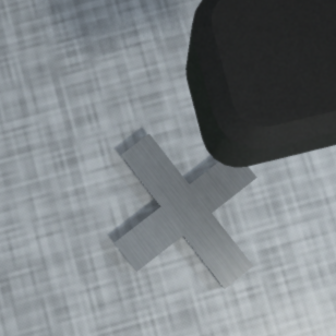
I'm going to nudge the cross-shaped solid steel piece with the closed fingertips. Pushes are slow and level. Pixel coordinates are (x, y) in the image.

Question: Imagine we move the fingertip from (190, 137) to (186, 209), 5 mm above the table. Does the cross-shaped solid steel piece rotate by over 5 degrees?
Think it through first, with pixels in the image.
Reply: In the image, it goes mostly down.
The center of mass is at (185, 210).
The push's line passes through the center of mass.
Pushing down, through the center of mass, slides it with almost no turn.
Answer: No.
